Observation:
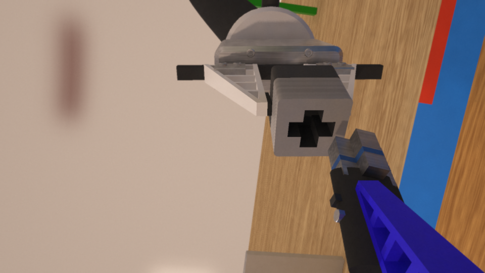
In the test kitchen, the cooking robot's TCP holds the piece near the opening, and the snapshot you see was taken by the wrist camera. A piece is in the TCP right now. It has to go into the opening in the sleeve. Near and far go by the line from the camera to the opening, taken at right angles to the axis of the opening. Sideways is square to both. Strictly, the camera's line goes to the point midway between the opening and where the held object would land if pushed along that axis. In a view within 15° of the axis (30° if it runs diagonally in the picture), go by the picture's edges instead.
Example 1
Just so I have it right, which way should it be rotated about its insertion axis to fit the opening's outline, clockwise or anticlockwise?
Anticlockwise

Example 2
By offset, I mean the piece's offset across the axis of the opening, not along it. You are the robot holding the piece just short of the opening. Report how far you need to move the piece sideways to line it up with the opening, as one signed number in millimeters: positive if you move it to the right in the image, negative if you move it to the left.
-10 mm

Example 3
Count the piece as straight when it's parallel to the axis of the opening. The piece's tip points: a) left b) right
b

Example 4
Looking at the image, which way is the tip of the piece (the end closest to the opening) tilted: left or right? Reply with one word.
right

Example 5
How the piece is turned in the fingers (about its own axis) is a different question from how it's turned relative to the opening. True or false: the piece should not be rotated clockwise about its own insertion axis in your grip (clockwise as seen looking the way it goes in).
True

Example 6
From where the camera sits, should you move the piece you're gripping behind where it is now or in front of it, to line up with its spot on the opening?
In front

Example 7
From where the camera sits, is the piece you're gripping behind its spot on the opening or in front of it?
Behind
